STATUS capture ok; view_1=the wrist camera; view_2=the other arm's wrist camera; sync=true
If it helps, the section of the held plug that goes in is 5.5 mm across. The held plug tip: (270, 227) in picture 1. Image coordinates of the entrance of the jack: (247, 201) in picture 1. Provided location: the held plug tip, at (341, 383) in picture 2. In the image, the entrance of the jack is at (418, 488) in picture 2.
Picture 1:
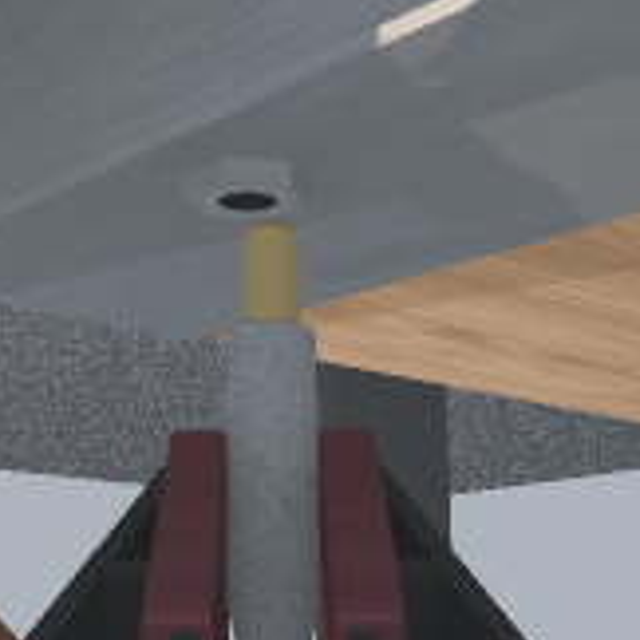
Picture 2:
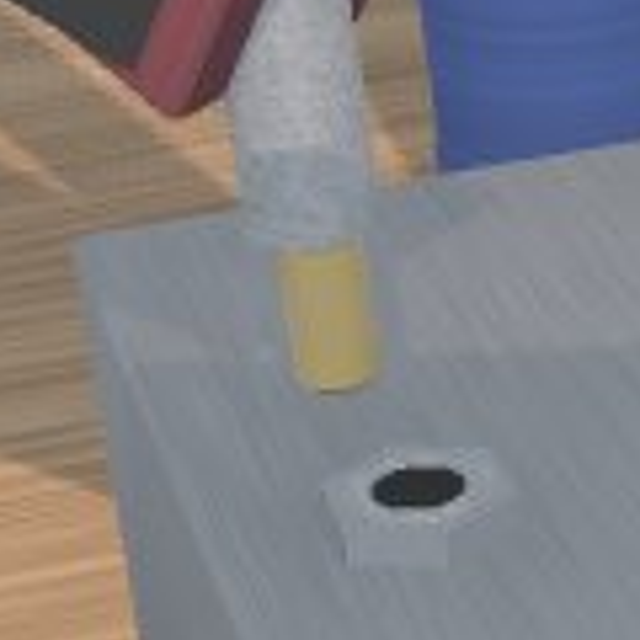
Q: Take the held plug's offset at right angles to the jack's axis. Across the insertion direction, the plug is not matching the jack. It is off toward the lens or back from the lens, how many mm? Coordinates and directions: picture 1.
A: Toward the lens, 7.0 mm.
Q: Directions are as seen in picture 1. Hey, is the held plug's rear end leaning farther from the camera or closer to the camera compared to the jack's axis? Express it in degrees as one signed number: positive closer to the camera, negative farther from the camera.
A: +3
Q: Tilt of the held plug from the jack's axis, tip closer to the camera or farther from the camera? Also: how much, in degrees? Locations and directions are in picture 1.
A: 3° farther
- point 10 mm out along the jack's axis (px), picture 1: (247, 294)
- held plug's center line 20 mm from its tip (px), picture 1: (272, 425)
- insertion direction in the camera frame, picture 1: [-0.01, -0.98, 0.21]
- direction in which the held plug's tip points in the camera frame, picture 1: [-0.01, -0.97, 0.26]
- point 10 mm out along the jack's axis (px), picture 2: (402, 347)
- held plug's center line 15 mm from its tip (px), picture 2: (305, 166)
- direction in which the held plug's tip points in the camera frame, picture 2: [0.07, 0.87, 0.49]
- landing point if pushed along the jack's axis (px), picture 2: (350, 452)
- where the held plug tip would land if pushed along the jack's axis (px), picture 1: (269, 178)
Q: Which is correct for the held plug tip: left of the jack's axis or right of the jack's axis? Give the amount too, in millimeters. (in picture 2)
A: 4.1 mm left
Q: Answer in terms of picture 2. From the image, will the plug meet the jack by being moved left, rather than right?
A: No
